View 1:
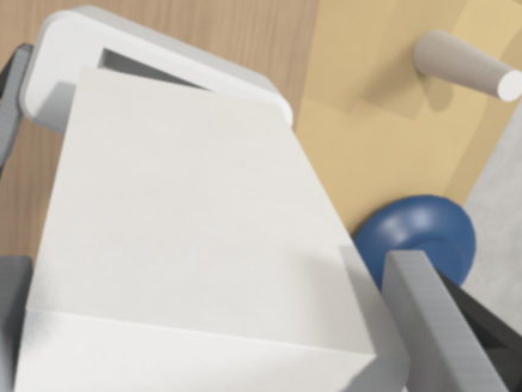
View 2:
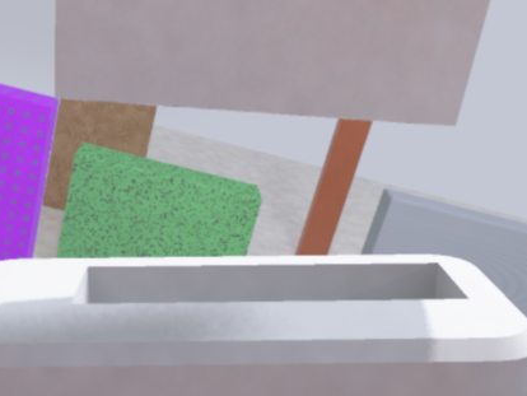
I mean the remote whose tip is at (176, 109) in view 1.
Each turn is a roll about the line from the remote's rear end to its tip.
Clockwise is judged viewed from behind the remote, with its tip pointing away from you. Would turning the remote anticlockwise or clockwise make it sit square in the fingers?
Anticlockwise
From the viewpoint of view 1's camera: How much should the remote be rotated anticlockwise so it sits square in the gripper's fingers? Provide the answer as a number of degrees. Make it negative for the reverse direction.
+14
